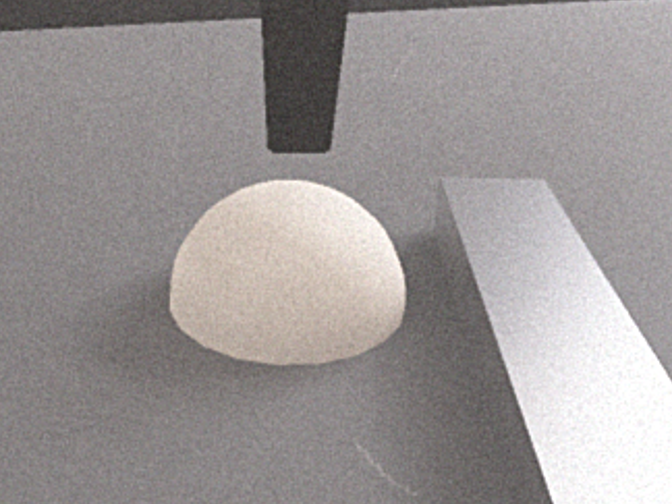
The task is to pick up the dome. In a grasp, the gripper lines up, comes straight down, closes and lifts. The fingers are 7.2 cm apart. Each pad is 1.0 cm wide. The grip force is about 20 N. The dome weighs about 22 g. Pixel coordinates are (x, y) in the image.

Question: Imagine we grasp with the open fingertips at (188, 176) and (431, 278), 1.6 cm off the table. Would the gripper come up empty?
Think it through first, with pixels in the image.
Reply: Way in: clear.
The fingers overlap it by 1.0 cm from their tips.
They meet a corner or a slope.
That's too steep for friction to hold.
Answer: Yes.
